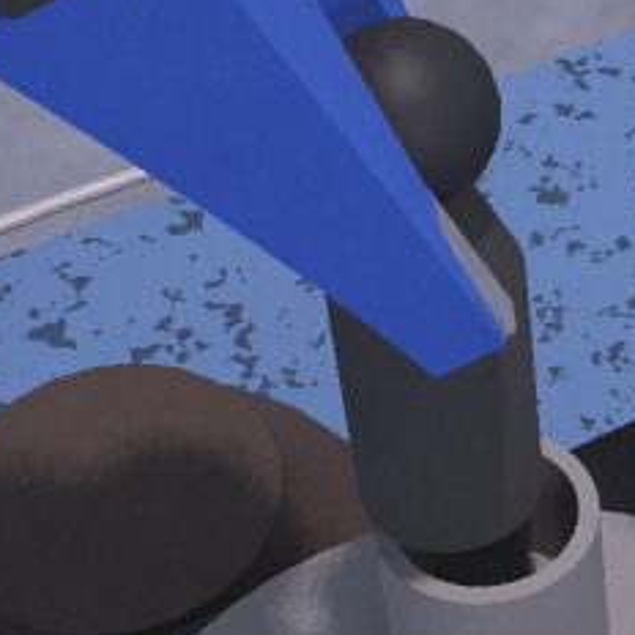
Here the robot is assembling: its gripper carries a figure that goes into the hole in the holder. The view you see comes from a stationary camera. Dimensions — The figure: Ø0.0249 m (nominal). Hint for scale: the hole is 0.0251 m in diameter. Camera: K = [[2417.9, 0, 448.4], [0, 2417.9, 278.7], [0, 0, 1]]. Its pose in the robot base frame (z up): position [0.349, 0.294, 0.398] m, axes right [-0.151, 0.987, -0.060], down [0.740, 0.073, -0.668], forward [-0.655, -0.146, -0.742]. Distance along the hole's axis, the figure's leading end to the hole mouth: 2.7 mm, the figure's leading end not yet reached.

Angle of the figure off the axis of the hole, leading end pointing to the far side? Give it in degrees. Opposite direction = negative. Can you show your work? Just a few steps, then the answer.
If it were straight, the figure would be seen about 41° from end-on
It's seen about 39° from end-on
Its rear end leans 41 - 39 = 2° to the near side, so its leading end points to the far side
Final answer: +2

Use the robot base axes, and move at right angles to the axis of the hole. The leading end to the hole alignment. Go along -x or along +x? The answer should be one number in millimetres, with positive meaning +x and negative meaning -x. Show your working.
Move right ≈ 4.0 mm, along [-0.25, 0.97, 0.03]
Move to the far side ≈ -4.1 mm, along [-0.97, -0.25, -0.07]
x: 4.0 × -0.25 + -4.1 × -0.97 = 3.0 mm
Final answer: +3.0

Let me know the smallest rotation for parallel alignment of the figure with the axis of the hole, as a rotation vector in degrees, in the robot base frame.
[1, -2, 0]

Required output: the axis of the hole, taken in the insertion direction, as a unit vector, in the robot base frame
[0.06, 0.04, -1.00]

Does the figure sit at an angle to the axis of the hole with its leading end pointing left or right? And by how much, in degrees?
1° left

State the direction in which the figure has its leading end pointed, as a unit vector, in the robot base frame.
[0.03, 0.03, -1.00]

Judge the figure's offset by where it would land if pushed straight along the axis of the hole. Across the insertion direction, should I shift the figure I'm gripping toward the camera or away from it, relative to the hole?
I should shift it toward the camera.
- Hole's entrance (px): [485, 512]
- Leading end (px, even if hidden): [451, 480]
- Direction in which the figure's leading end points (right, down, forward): [0.08, 0.69, 0.72]
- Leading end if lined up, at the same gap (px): [483, 499]
